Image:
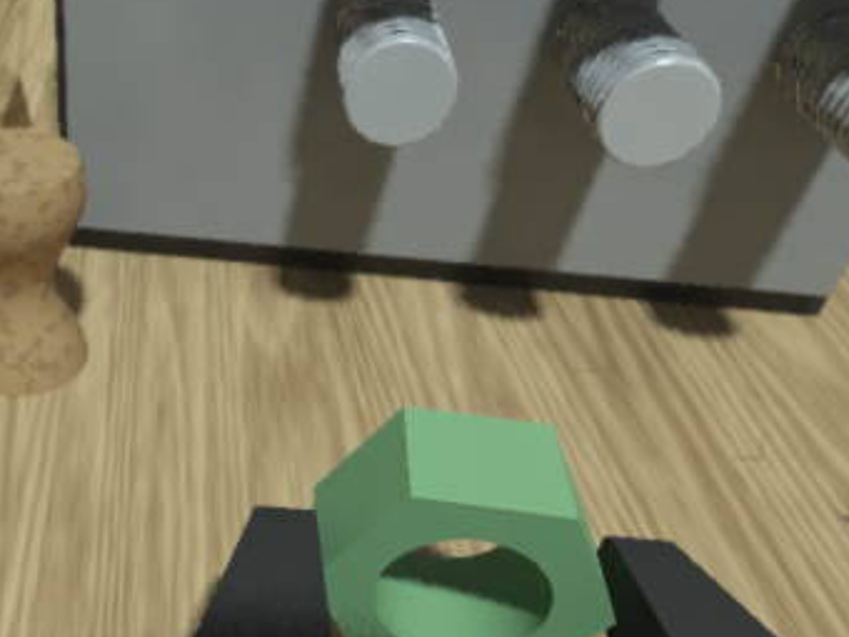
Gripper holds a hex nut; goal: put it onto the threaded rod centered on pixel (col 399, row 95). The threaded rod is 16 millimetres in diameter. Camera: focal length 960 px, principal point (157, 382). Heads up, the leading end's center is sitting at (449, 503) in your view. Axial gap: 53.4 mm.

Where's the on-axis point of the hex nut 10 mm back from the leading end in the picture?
(457, 572)

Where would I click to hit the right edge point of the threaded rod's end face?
(454, 82)

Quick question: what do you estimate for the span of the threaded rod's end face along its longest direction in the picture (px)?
112 px

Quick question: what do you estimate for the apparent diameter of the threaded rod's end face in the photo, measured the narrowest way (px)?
98 px

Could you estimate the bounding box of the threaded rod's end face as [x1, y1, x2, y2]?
[345, 42, 454, 144]

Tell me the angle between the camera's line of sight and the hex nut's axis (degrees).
44°

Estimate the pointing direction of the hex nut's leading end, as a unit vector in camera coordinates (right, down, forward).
[0.15, -0.60, 0.79]

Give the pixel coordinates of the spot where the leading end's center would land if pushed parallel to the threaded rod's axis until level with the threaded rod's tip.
(407, 250)

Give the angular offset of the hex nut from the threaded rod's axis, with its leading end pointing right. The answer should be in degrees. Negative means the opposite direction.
+2

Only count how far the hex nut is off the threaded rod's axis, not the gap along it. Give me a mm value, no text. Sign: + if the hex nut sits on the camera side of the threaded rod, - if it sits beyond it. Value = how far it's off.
-24.5

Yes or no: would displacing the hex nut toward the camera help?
Yes

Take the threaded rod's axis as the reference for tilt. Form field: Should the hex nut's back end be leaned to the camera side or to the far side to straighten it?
The back end should be leaned 2° to the far side.

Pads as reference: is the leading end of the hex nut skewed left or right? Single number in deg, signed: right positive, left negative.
+4
